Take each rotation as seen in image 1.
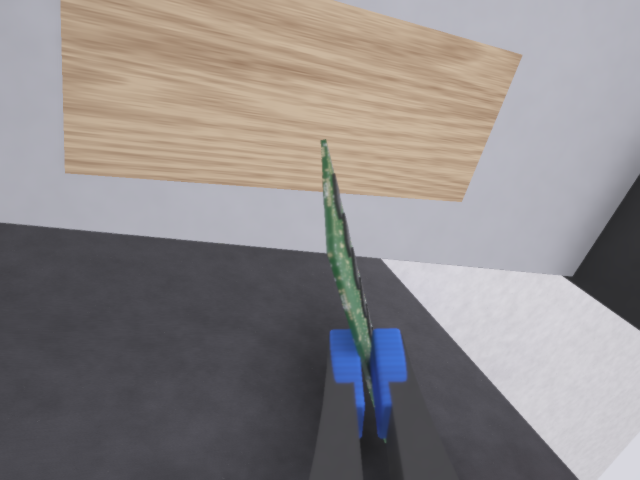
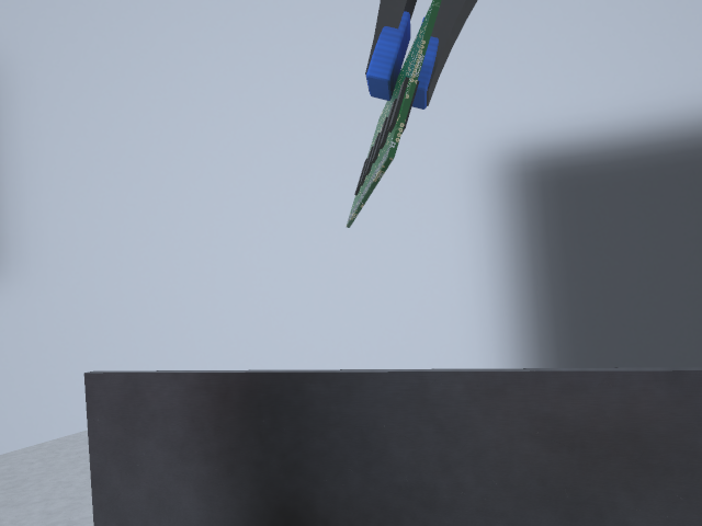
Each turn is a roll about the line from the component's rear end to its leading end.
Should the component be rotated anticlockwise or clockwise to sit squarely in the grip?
Clockwise
